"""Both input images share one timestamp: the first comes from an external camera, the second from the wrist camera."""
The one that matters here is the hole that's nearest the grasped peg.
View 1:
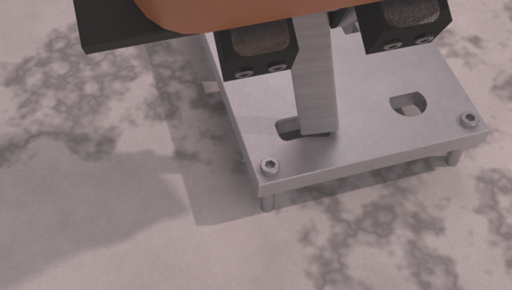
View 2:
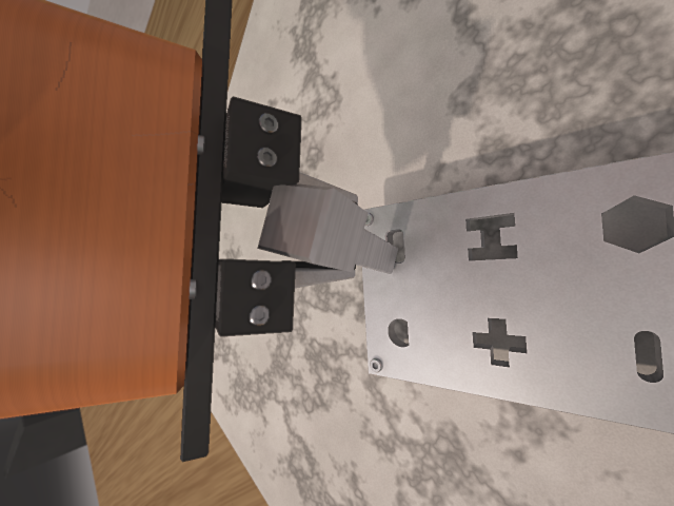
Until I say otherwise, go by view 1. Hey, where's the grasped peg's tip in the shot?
[319, 126]
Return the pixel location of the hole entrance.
[299, 126]
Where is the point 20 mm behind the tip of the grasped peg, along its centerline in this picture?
[313, 83]
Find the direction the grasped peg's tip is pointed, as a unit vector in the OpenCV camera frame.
[0.15, 0.67, 0.73]
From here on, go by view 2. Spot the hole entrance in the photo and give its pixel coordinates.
[395, 246]
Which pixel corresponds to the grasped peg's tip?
[388, 259]
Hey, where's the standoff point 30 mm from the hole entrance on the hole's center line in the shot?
[361, 245]
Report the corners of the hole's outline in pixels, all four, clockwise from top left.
[385, 231], [402, 229], [404, 261], [387, 262]
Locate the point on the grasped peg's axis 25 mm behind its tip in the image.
[369, 251]
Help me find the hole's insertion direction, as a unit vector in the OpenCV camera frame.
[0.59, -0.01, 0.81]
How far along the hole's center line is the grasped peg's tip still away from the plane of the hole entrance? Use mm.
1.4 mm
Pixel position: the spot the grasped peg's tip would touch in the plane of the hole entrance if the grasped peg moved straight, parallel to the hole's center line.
[390, 259]
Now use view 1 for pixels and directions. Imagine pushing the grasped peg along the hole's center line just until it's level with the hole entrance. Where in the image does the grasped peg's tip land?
[318, 129]
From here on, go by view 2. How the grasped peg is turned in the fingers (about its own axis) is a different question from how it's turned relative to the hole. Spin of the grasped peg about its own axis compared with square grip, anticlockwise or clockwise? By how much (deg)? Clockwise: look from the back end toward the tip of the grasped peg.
11 deg clockwise
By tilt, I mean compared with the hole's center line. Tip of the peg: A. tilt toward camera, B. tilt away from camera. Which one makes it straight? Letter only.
A
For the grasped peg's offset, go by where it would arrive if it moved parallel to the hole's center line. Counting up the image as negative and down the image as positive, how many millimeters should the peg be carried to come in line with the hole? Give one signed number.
-6.2 mm
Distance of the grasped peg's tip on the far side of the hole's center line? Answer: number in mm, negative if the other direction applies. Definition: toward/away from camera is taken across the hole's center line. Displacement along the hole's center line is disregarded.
+2.5
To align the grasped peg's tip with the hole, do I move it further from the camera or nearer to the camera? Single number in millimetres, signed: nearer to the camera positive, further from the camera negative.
+2.5
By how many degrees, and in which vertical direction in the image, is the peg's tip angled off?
9° down
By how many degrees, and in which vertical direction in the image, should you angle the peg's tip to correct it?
9° up
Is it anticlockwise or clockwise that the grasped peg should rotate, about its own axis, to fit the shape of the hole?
Anticlockwise
